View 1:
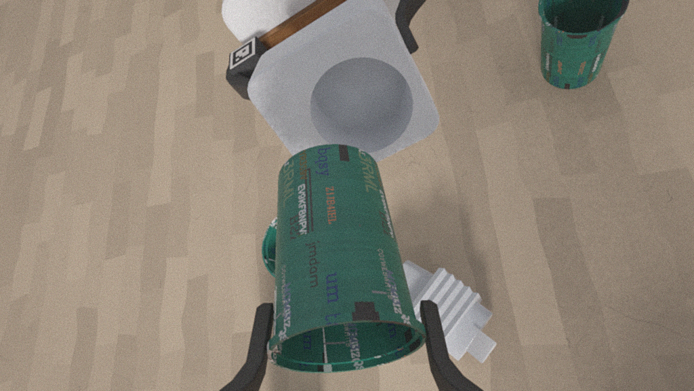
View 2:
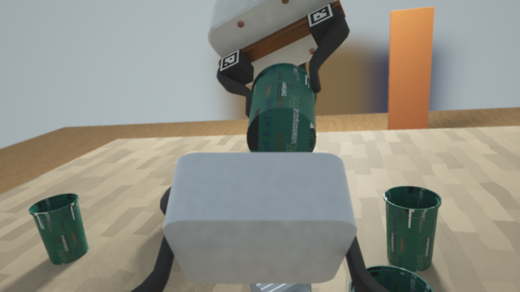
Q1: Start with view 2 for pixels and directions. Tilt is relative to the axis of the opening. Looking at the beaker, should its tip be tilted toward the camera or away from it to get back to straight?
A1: away
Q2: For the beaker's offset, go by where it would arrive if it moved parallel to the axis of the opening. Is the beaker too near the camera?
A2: No
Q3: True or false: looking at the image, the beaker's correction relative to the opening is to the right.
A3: False
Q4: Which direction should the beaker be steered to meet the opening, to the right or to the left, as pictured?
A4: It should be steered to the left.
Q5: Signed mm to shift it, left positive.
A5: 14.6 mm
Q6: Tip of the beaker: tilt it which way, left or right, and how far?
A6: 4° to the right
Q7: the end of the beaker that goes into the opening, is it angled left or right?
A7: left
